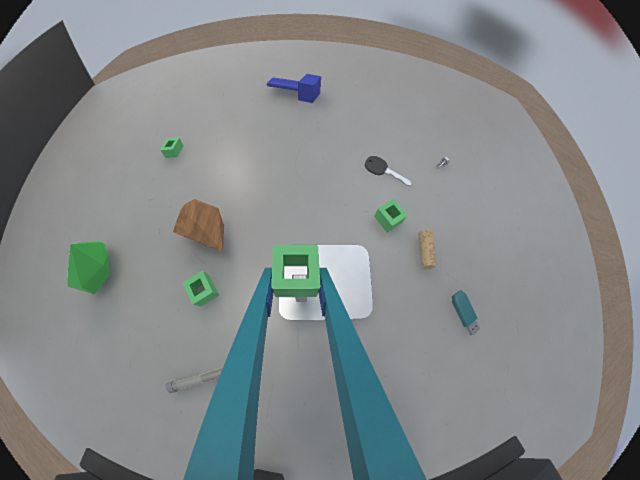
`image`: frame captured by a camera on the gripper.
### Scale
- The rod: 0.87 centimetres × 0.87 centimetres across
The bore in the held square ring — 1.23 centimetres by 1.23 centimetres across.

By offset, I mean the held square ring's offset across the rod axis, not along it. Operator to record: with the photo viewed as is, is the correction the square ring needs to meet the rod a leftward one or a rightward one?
Rightward

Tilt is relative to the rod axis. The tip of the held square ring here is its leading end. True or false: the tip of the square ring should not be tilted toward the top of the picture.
False

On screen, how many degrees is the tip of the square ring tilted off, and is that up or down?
6°, down

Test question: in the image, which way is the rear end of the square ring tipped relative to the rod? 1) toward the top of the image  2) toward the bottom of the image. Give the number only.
1
